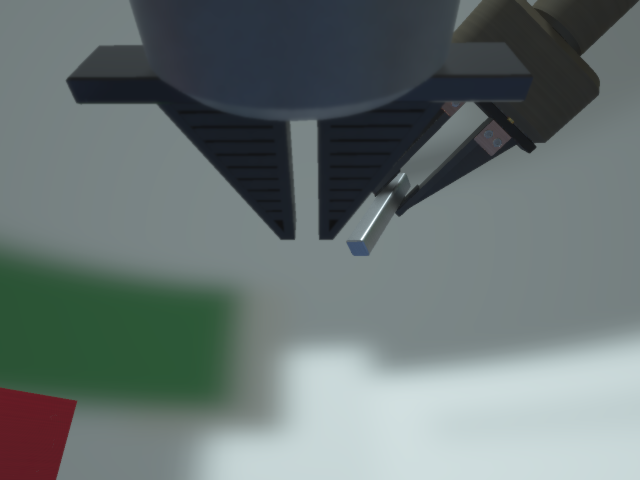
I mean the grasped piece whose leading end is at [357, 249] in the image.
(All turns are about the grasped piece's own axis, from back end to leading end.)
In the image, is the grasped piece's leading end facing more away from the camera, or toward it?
Toward
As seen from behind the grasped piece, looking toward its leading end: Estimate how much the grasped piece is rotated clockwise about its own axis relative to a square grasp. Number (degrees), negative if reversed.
-30
